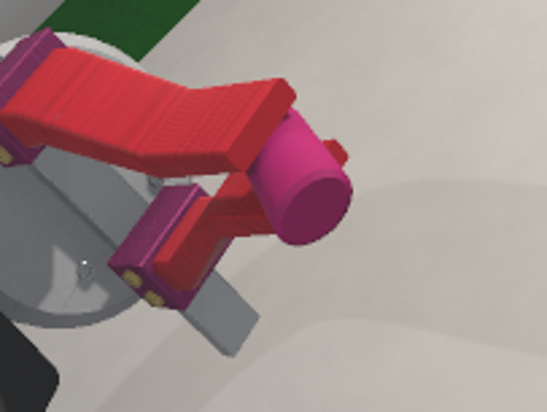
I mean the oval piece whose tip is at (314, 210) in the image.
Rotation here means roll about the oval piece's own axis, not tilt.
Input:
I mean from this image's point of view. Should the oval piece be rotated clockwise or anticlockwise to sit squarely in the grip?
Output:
clockwise
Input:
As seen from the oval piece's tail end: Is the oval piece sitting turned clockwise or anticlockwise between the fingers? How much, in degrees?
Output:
11 deg clockwise
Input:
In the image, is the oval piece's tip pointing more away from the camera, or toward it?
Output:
toward
